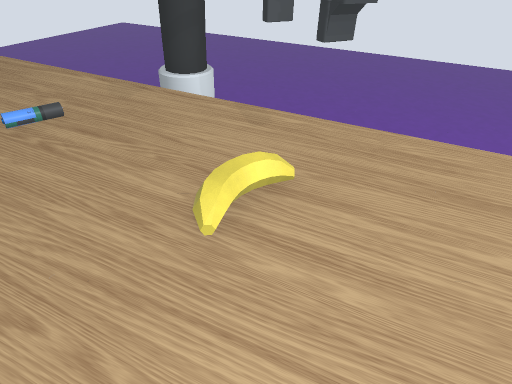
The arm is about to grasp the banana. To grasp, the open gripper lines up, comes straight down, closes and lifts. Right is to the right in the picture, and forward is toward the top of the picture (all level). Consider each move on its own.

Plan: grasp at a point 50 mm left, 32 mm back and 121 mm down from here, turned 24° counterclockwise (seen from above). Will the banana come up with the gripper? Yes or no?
Yes

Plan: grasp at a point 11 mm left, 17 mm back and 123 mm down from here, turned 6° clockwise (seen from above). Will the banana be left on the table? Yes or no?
No

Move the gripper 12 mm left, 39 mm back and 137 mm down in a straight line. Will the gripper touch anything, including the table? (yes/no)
yes
